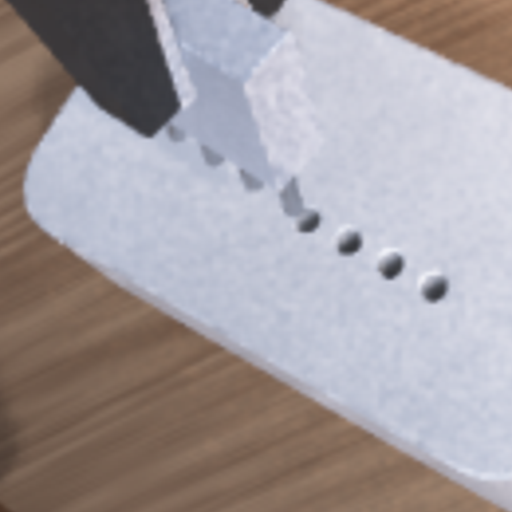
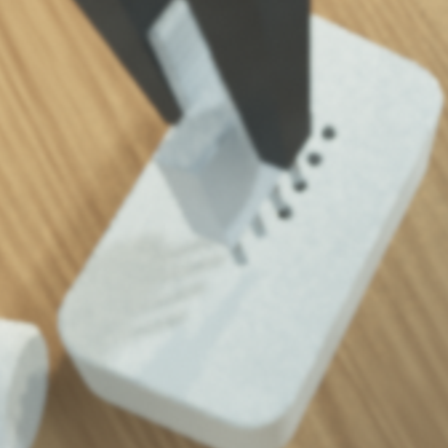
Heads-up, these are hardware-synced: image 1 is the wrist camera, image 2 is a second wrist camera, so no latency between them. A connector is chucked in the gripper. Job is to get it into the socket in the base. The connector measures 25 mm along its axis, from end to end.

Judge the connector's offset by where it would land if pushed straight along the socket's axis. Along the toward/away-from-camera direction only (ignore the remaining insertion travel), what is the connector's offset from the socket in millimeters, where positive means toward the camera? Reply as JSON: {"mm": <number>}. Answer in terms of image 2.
{"mm": 12}

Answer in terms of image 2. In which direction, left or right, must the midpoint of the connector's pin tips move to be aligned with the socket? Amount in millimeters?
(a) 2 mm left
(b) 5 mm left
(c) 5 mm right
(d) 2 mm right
c

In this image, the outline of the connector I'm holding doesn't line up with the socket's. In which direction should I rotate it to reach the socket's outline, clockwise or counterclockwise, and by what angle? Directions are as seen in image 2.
Counterclockwise, 3.9°.

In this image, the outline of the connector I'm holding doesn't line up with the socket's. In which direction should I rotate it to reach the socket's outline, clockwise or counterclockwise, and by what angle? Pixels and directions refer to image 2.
Counterclockwise, 3.9°.

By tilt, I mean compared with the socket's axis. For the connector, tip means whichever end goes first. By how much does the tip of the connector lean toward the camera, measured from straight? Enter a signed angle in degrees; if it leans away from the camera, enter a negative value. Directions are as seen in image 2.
7.6°

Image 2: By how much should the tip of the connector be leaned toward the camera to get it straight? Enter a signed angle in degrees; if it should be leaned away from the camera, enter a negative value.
-7.6°

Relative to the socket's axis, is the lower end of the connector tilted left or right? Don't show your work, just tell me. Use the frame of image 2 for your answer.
right

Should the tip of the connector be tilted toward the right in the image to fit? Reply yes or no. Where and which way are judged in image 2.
no

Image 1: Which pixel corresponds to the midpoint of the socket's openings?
(368, 252)

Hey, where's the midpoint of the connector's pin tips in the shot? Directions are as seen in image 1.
(234, 170)

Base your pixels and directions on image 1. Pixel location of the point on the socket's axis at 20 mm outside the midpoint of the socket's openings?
(299, 173)

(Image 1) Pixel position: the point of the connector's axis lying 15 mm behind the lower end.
(200, 75)

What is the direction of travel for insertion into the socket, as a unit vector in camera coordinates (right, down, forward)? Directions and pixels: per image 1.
[0.15, 0.24, 0.96]

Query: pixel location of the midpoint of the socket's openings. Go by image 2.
(306, 171)

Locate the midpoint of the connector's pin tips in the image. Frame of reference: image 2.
(269, 218)

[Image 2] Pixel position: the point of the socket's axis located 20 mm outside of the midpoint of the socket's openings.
(308, 99)

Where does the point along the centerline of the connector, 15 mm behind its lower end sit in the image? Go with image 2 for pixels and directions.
(243, 153)

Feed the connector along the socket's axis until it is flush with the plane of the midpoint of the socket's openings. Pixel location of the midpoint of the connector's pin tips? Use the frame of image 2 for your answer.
(270, 241)

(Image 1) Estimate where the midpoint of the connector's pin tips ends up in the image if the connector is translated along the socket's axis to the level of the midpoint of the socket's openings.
(263, 199)

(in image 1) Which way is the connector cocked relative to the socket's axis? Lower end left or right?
left

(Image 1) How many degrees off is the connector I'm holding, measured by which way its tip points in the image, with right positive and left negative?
-8.4°

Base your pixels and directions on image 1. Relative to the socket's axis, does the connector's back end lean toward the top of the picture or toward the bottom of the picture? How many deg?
11.0° up
